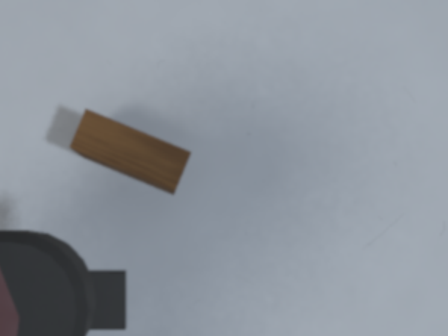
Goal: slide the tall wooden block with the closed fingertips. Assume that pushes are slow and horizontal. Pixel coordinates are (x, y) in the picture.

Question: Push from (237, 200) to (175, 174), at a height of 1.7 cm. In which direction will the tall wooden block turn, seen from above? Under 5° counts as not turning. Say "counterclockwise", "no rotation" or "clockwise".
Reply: no rotation
